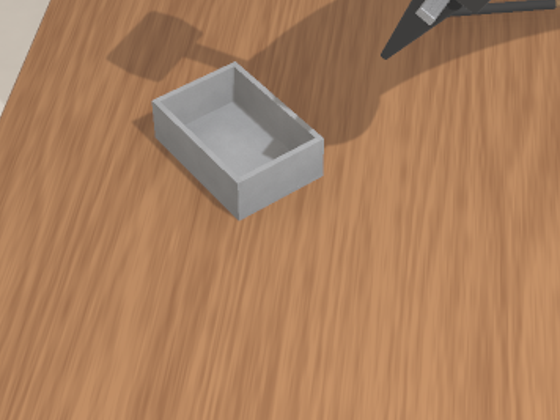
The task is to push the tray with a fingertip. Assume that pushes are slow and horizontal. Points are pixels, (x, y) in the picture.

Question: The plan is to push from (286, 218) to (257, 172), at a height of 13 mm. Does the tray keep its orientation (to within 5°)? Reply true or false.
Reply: true
